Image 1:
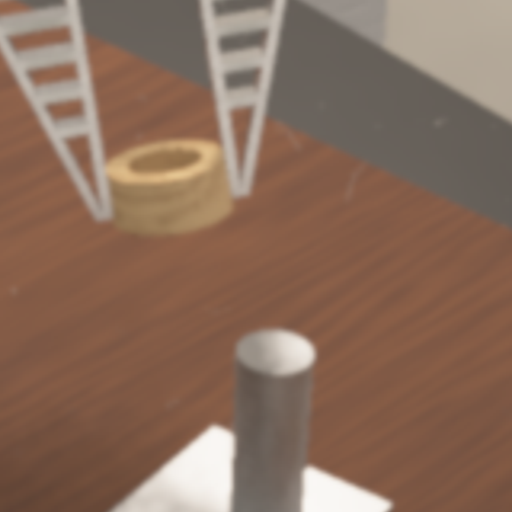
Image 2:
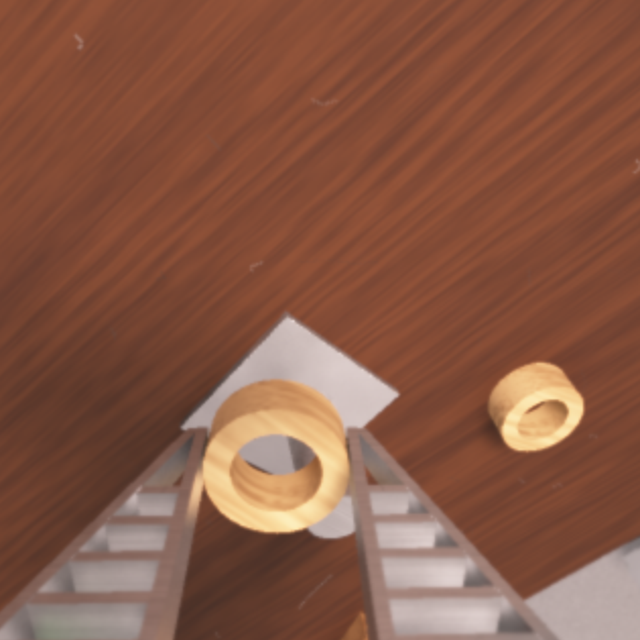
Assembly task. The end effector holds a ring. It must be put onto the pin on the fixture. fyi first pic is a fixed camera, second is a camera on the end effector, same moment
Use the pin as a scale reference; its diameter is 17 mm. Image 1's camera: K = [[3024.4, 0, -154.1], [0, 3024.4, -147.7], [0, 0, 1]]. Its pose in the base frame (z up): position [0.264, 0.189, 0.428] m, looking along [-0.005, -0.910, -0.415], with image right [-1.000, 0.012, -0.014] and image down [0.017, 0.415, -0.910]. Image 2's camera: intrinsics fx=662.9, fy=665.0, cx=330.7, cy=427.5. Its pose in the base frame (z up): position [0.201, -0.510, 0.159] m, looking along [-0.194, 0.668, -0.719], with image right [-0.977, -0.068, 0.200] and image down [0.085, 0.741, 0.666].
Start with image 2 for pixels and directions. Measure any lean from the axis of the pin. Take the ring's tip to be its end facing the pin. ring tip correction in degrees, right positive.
-6.5

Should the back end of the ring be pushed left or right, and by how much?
Right, 6.5°

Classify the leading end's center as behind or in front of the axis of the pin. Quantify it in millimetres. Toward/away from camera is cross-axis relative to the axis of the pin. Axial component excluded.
in front, 44.0 mm

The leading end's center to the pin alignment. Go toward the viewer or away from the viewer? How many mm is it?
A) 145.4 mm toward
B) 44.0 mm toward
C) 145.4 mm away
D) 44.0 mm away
D

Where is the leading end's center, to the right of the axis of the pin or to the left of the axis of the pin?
left

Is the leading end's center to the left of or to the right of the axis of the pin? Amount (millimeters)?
left, 9.2 mm

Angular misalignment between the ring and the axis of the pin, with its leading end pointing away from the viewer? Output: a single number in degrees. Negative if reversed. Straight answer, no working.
14.2

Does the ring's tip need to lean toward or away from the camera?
It needs to lean toward the camera.
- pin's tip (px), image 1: [274, 352]
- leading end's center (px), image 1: [173, 214]
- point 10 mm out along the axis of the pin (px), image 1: [276, 314]
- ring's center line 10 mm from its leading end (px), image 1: [166, 173]
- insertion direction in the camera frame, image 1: [0.01, 0.91, 0.41]
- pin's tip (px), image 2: [337, 517]
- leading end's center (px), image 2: [277, 439]
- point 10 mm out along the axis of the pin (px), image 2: [345, 547]
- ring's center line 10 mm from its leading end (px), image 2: [276, 465]
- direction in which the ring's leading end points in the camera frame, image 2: [-0.05, -0.50, 0.87]
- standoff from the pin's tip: 11.0 mm
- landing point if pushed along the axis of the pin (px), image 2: [270, 405]
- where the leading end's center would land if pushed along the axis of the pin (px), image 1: [171, 254]

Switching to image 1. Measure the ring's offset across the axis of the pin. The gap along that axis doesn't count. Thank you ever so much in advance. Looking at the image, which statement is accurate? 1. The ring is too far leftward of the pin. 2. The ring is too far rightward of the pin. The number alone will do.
1

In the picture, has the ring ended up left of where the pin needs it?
Yes
